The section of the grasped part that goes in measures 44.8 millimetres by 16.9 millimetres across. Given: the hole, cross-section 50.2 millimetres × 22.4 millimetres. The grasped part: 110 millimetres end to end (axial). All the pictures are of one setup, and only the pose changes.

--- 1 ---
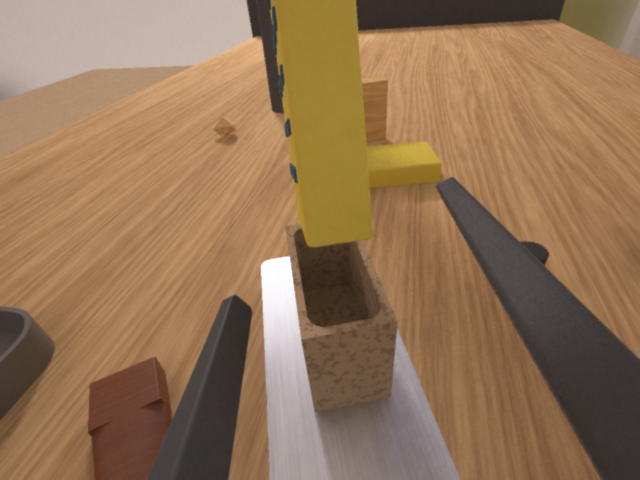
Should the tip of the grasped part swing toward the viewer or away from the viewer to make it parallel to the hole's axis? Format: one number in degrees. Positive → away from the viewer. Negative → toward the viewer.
22.0
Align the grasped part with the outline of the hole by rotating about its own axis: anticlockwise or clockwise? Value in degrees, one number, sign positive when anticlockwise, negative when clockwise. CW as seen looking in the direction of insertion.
0.0
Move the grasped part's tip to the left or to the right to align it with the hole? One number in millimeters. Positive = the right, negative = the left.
-0.2
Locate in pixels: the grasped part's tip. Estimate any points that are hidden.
[328, 224]
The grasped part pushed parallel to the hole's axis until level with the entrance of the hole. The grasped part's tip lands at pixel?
[332, 268]
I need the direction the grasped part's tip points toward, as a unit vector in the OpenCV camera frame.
[0.11, 0.96, 0.27]

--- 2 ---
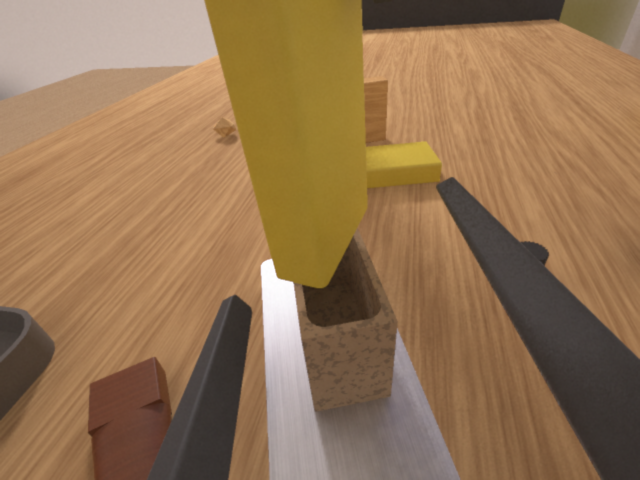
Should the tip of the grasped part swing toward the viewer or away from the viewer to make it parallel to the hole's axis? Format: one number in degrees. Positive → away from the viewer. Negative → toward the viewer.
-0.2
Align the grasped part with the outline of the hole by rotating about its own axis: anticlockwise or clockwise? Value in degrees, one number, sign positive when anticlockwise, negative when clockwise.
31.4
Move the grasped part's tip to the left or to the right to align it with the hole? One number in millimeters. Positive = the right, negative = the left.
1.0
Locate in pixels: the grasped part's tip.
[326, 238]
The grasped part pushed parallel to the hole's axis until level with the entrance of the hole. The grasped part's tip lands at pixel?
[328, 258]
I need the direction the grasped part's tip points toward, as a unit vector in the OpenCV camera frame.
[0.11, 0.78, 0.62]

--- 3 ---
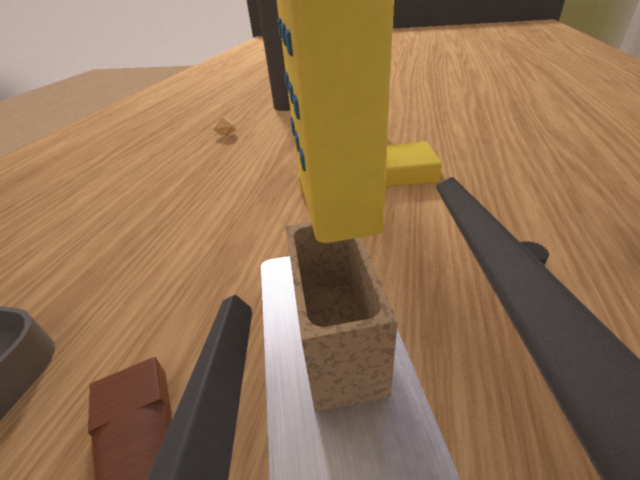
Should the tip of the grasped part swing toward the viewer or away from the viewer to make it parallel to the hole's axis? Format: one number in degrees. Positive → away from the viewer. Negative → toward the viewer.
-0.1
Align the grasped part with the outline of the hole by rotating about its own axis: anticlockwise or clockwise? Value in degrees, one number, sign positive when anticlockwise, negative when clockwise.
0.0
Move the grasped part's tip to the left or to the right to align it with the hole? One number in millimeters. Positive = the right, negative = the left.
-2.4
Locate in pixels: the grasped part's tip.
[334, 193]
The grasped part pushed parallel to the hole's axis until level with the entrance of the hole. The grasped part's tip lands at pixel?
[338, 267]
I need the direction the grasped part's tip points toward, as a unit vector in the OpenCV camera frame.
[0.08, 0.78, 0.62]

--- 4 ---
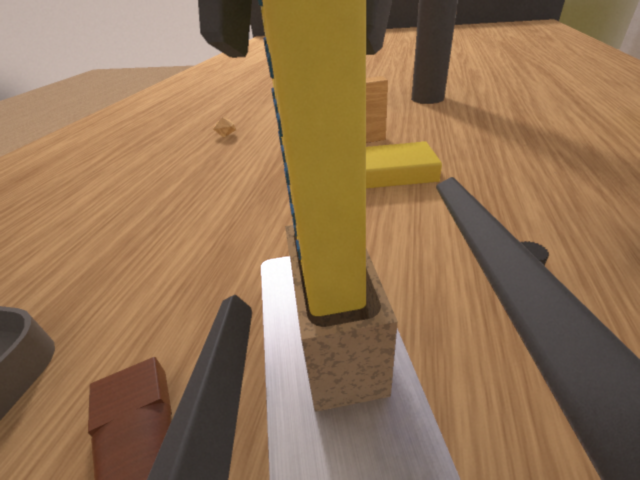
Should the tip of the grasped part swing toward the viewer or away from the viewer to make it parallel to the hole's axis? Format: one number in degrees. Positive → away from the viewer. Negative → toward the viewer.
0.0
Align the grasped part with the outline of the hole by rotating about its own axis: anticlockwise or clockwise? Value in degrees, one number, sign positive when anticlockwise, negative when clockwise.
0.0
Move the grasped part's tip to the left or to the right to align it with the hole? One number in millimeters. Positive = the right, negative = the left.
1.7
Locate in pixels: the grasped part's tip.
[326, 263]
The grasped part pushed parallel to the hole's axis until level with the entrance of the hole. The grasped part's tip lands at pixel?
[326, 265]
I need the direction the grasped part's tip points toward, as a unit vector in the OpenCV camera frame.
[0.08, 0.78, 0.61]

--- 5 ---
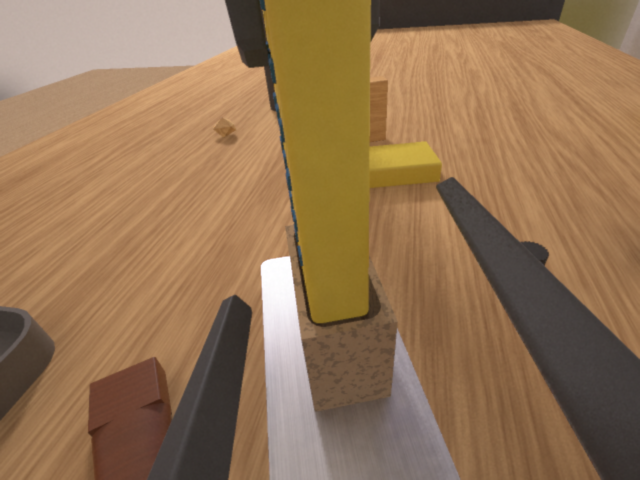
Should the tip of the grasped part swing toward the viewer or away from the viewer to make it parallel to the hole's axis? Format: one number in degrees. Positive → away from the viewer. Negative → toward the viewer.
0.4
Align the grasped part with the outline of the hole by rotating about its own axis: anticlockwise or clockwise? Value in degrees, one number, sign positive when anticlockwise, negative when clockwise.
0.0
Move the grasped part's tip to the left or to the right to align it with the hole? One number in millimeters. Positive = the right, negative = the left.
1.3
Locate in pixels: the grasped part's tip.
[328, 268]
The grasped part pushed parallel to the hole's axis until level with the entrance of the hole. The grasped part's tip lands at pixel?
[328, 269]
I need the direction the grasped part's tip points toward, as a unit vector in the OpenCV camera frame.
[0.08, 0.79, 0.61]

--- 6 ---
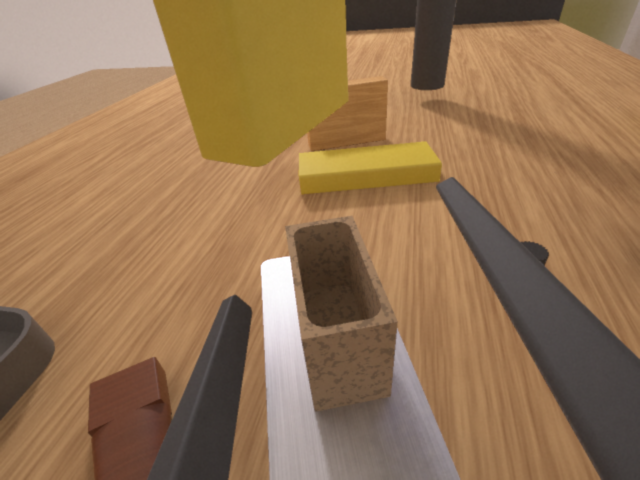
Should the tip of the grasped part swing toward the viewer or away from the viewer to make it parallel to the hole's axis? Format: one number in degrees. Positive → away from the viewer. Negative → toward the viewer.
0.2
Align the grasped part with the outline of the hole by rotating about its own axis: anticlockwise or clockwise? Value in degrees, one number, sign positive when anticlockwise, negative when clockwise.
36.1
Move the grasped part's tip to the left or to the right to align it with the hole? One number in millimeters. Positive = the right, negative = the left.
9.0
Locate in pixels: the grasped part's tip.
[284, 125]
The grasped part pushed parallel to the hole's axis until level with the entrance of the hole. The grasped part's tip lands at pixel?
[306, 273]
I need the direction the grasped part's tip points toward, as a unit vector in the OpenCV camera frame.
[0.09, 0.79, 0.61]

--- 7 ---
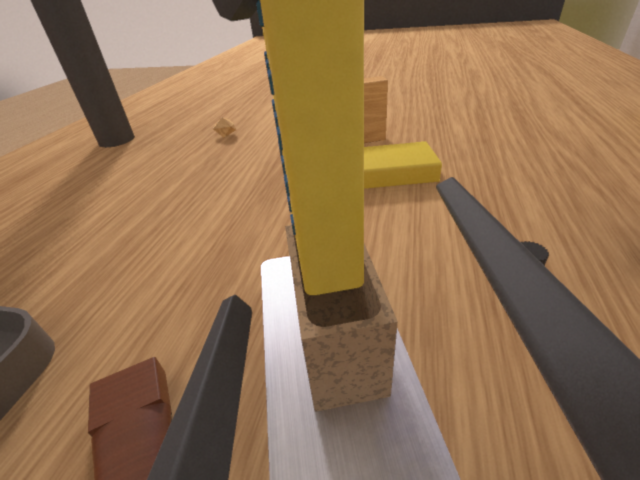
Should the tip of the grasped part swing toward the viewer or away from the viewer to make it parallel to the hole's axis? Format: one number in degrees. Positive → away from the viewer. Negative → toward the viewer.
-0.1
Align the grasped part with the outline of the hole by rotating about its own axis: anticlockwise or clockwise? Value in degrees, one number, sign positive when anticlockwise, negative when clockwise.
0.0
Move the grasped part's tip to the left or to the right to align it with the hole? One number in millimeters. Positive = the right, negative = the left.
2.3
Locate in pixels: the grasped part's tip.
[322, 243]
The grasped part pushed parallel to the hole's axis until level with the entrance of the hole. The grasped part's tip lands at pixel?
[325, 265]
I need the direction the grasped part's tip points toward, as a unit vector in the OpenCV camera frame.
[0.08, 0.78, 0.62]

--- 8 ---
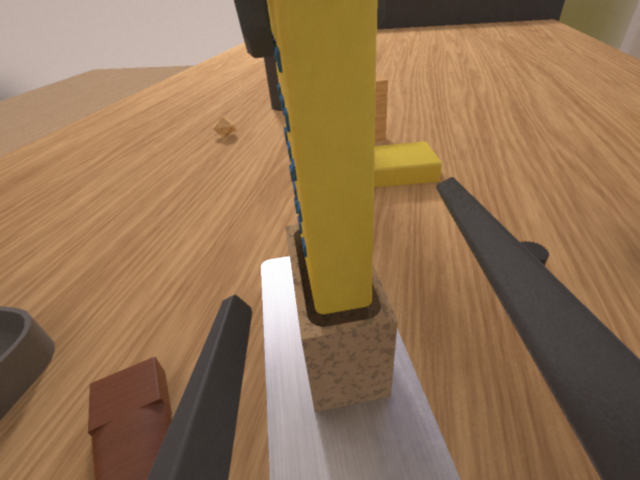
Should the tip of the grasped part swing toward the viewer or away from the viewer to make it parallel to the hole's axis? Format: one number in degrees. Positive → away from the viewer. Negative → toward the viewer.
0.0
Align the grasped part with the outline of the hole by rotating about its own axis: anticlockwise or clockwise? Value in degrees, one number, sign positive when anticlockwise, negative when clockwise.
0.0
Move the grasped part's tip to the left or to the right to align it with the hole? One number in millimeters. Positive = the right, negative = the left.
0.0
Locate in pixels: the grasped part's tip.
[331, 261]
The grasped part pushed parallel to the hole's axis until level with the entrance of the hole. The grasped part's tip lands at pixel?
[331, 265]
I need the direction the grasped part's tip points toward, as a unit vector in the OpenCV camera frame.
[0.08, 0.79, 0.61]
